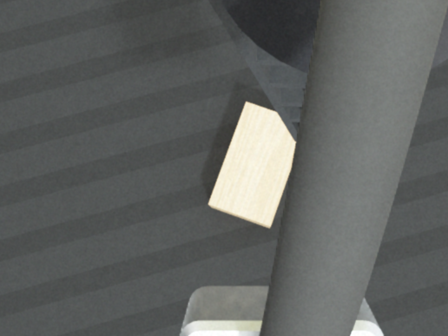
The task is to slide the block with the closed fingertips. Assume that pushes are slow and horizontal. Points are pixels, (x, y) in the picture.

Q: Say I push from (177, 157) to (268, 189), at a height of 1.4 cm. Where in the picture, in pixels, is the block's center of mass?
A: (258, 166)

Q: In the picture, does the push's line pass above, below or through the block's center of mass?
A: Below it

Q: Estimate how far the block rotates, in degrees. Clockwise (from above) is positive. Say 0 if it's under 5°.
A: -45
